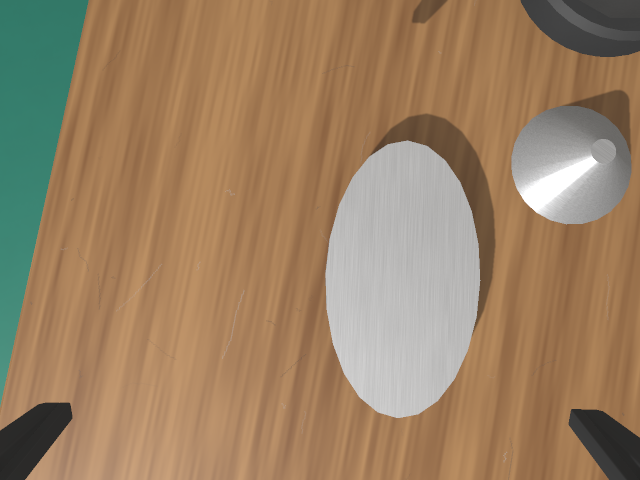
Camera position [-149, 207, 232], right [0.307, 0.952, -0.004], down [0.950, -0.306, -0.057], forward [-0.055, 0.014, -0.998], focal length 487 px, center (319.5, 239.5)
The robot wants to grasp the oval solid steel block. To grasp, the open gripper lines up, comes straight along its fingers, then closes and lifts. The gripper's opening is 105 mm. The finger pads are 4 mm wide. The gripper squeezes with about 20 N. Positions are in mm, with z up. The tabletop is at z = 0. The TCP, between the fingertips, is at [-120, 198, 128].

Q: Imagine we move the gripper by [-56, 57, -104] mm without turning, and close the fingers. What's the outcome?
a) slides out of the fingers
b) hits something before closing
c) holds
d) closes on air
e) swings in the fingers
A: d

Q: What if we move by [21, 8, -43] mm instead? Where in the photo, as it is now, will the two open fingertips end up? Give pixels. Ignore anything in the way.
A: [190, 428] and [543, 432]

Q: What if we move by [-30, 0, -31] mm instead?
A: [100, 274] and [476, 278]

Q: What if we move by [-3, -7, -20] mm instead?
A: [83, 382] and [496, 387]

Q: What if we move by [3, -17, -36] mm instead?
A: [84, 402] and [453, 407]
